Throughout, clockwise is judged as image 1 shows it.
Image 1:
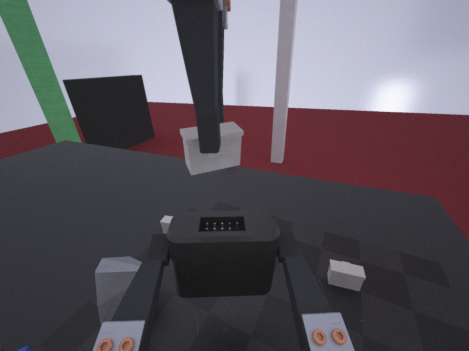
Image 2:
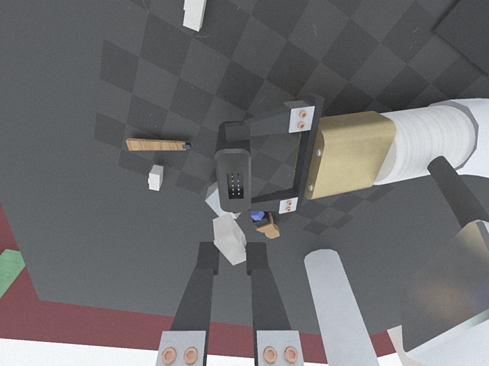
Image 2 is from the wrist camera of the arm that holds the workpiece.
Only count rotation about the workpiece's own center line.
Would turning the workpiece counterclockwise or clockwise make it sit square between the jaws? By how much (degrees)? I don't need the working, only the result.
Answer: clockwise, 25°
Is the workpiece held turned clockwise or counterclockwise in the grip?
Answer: counterclockwise
